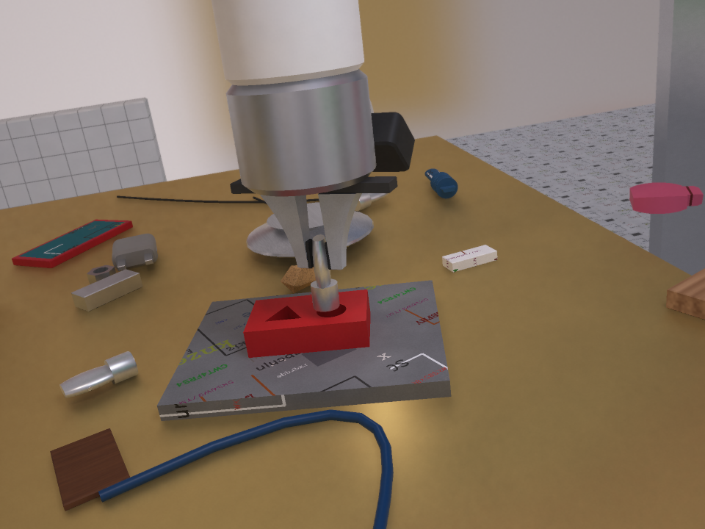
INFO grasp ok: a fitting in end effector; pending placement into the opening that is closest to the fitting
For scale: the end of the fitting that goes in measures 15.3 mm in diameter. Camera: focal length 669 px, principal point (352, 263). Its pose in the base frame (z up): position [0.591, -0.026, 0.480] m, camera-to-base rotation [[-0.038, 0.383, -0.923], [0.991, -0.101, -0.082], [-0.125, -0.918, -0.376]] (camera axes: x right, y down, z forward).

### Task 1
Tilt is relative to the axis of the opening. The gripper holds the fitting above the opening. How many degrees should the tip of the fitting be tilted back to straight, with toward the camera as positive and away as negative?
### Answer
-3°

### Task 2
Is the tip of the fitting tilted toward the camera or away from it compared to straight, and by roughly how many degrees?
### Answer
Toward the camera, 3°

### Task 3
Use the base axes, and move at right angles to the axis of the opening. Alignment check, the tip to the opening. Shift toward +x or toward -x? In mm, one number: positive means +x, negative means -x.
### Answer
-4.7

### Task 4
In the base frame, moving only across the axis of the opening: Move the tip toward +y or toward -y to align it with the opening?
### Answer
+y

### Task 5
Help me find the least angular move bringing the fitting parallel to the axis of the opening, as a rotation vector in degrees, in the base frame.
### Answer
[2, 4, 0]

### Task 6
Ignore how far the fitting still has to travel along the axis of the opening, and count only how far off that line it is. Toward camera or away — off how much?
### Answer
4.4 mm toward the camera.

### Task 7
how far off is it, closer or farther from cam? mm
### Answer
closer, 4.4 mm

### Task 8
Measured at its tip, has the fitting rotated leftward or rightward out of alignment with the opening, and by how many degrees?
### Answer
Leftward, 2°

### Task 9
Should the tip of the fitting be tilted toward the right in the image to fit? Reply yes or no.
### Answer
yes

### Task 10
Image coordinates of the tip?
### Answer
(326, 306)

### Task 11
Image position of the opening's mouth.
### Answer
(331, 310)

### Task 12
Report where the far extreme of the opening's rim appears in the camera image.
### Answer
(330, 304)

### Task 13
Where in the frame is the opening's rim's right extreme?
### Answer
(346, 308)

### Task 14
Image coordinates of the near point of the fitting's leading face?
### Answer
(327, 311)

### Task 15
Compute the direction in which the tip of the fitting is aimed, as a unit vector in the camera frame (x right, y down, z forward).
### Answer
[0.09, 0.94, 0.32]

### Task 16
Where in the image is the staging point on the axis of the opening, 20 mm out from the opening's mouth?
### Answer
(326, 279)

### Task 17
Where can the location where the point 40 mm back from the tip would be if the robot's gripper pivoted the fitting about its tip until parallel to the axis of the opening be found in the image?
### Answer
(316, 241)

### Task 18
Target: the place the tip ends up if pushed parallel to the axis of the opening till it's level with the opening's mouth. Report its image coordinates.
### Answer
(327, 314)
